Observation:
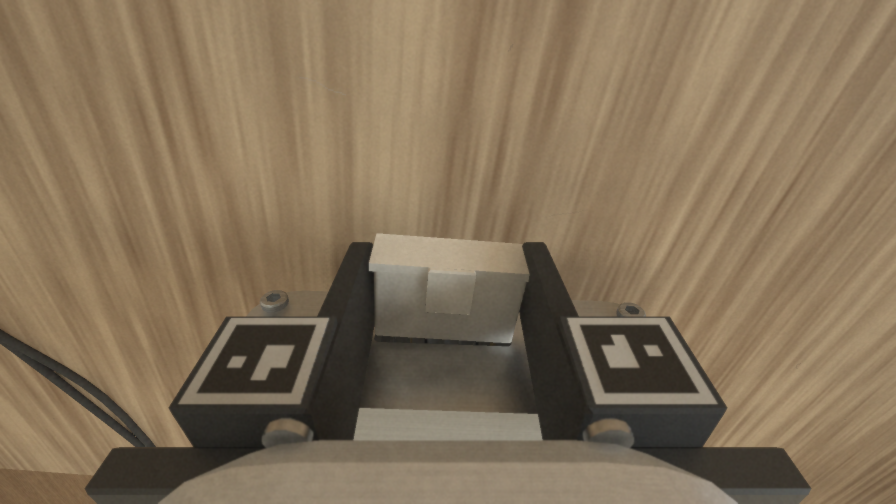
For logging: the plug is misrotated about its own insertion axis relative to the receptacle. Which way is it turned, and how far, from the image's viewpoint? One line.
counterclockwise 2 degrees
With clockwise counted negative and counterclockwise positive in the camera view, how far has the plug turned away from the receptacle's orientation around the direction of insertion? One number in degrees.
+2°
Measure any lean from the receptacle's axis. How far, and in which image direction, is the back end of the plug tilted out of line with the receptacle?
4° to the right
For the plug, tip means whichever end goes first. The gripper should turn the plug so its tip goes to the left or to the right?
So the tip goes to the right.
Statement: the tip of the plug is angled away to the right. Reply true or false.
false
